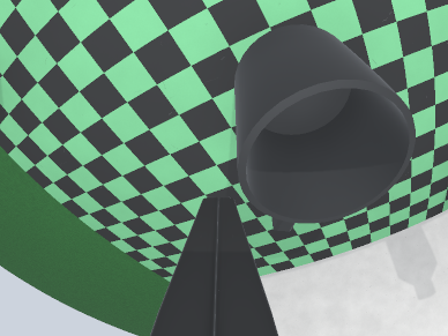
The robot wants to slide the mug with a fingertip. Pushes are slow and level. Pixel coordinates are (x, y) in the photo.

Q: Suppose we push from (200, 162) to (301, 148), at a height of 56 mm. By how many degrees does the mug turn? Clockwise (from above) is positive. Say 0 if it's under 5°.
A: 0
